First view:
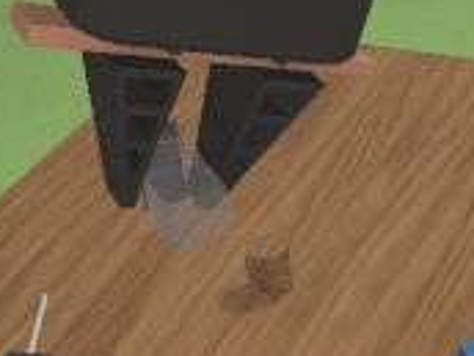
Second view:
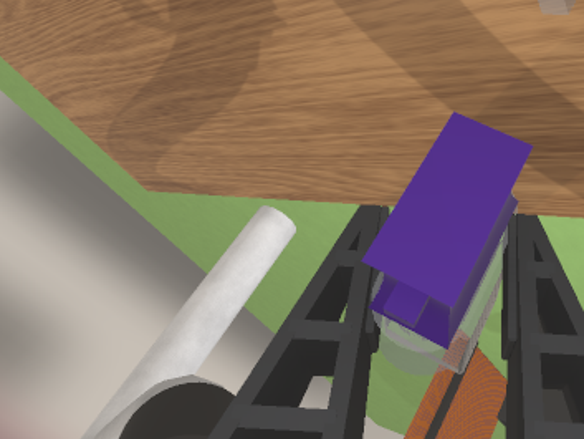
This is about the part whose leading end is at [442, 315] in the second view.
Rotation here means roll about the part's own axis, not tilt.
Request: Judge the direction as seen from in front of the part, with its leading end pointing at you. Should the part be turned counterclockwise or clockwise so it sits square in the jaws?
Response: clockwise
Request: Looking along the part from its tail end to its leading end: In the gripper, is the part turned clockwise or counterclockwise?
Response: clockwise
